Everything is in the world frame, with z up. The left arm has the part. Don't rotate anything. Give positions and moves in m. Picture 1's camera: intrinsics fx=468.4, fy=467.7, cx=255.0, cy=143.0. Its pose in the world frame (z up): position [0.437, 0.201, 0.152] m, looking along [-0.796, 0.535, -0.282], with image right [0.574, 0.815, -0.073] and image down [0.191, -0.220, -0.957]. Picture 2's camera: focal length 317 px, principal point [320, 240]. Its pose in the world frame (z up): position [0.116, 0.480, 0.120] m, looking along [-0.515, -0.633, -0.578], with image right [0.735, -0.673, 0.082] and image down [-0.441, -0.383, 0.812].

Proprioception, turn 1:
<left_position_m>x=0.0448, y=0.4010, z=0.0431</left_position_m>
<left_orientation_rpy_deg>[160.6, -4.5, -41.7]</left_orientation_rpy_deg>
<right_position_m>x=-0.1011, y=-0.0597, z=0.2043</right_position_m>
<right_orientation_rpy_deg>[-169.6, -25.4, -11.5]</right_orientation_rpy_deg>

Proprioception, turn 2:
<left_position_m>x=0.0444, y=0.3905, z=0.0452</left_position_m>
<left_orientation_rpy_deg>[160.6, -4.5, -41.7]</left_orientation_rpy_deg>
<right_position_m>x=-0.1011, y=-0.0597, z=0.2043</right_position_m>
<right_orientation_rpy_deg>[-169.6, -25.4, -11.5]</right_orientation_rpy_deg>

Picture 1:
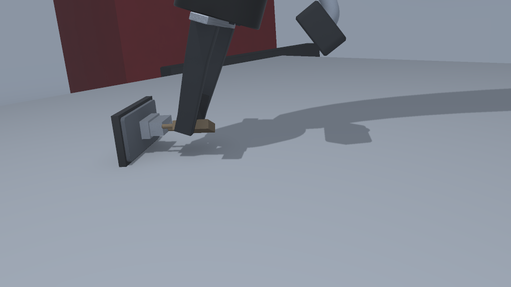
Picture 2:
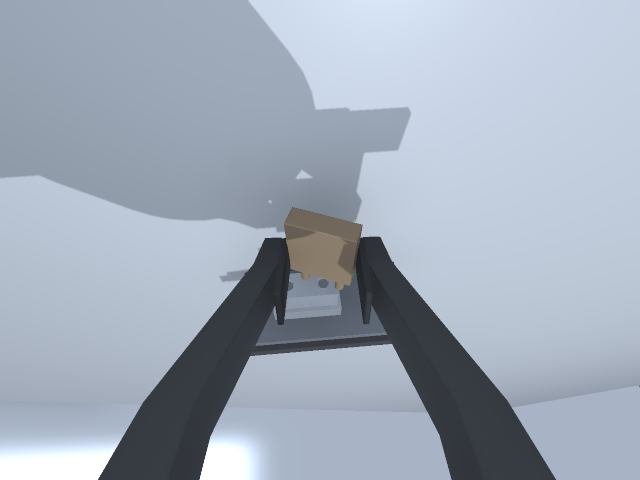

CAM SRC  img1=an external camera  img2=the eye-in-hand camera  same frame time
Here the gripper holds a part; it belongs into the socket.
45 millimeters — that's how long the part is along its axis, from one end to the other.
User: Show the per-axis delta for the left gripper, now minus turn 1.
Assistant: x=-0.0004, y=-0.0105, z=0.0021
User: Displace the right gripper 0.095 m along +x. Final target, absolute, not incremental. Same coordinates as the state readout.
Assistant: x=-0.0061, y=-0.0597, z=0.2043
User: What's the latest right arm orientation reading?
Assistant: [-169.6, -25.4, -11.5]
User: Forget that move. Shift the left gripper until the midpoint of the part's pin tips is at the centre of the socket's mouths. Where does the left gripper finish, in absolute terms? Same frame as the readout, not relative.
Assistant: x=0.0382, y=0.3958, z=0.0458
